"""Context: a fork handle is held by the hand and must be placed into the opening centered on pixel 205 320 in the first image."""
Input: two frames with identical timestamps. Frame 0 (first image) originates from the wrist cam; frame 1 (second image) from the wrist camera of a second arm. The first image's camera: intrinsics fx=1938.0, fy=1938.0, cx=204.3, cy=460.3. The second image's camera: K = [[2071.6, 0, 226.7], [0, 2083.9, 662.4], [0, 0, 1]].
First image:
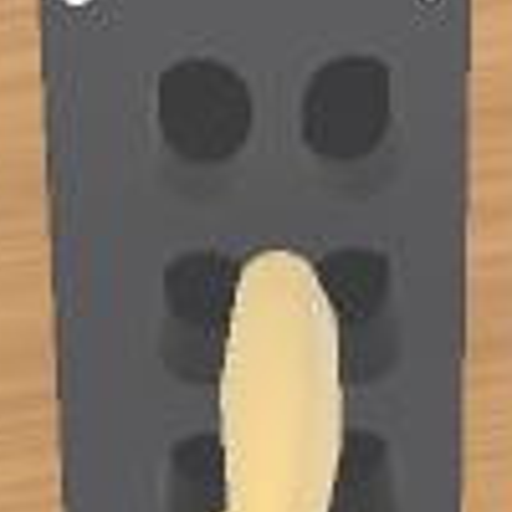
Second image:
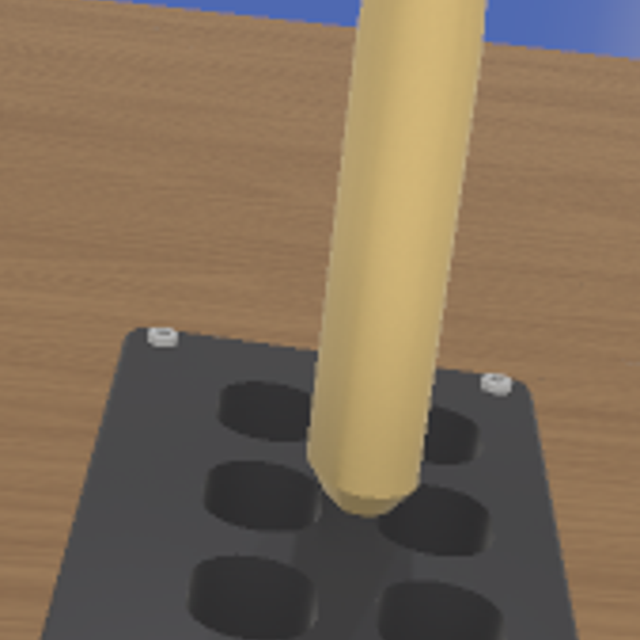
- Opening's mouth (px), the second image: (261, 495)
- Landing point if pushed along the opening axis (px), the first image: (287, 301)
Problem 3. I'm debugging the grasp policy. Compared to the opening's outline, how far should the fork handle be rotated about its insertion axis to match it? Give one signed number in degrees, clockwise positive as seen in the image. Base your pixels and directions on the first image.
25°
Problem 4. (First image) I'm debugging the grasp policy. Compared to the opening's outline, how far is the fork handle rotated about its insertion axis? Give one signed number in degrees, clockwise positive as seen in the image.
-25°
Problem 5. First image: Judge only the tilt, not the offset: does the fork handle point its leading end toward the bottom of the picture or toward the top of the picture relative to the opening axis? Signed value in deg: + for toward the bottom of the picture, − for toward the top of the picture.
-1
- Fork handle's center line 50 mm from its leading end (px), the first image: (281, 402)
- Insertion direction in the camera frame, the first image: [0.02, -0.30, 0.95]
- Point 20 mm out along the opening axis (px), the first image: (202, 355)
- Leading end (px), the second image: (357, 497)
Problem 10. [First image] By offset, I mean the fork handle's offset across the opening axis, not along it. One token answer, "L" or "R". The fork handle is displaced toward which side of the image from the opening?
R
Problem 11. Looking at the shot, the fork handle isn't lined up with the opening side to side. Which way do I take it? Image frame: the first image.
Left
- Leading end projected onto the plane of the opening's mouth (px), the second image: (357, 499)
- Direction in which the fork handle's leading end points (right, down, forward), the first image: [0.05, -0.31, 0.95]
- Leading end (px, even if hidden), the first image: (287, 302)
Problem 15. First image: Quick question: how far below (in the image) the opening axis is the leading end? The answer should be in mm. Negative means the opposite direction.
-2.8
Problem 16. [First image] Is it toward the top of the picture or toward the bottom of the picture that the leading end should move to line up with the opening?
Down
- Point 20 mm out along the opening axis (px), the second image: (284, 342)
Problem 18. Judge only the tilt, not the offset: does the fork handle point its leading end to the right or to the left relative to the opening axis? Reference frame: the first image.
Right
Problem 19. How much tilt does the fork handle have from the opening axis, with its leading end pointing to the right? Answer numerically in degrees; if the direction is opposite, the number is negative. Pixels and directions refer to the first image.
+2
